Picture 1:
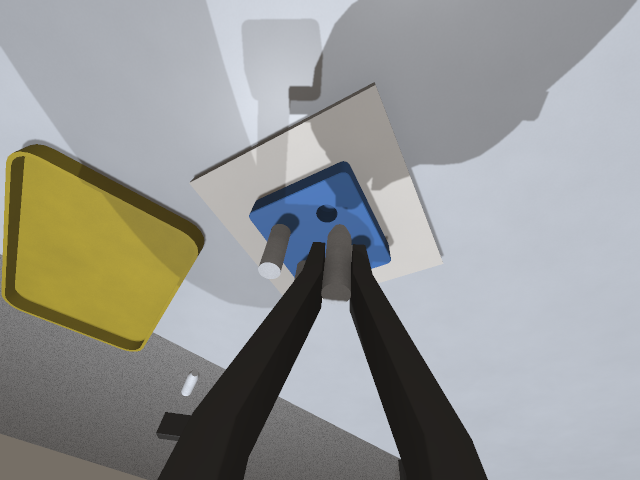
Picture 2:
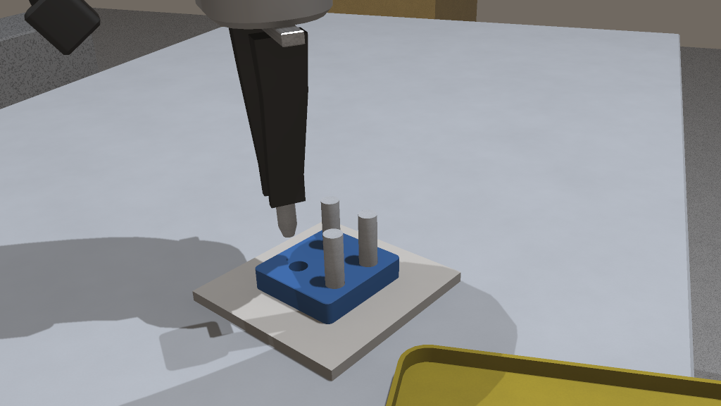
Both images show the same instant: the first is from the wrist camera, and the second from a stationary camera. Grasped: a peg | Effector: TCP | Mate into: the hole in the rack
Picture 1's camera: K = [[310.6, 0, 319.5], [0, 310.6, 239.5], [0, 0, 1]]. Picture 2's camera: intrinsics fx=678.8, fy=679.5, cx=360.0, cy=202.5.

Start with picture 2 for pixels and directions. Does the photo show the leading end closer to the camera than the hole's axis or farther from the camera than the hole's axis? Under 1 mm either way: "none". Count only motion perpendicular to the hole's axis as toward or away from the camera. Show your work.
Picture 2: leading end at (288, 234), hole at (298, 266)
Picture 1: leading end at (339, 230), hole at (326, 213)
Let g be the gap along the axis, d the offset away from picture 2's camera, and s the offset to the right in picture 2
s ≈ -4.2 mm
In picture 2 it looks 18.5 mm out along the axis: 0.85 g + 0.52 d = 18.5
In picture 1 it looks 7.0 mm across the axis (right is positive): 0.98 d - 0.18 s = 7.0
Solving: g = 17.9 mm, d = 6.4 mm
Answer: farther
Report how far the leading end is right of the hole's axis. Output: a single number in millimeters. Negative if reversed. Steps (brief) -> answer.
Leading end at (288, 234), hole at (298, 266)
Gap along the axis ≈ 17.8 mm
Pushed straight in, it lands at (290, 261)
Its miss has a component of 7.2 px left
Scale that way ≈ 1.72 px/mm
Offset = 7.2 / 1.72 = 4.2 mm
Answer: -4.2
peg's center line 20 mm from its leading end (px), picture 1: (338, 256)
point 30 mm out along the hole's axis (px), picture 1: (323, 249)
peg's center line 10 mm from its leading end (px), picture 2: (287, 219)
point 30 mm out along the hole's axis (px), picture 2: (295, 220)
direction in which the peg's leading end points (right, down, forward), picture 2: [0.05, 0.88, 0.46]
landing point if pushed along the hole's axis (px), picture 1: (340, 210)
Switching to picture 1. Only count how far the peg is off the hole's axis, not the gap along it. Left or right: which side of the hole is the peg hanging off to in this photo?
right
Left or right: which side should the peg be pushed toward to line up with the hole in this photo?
left
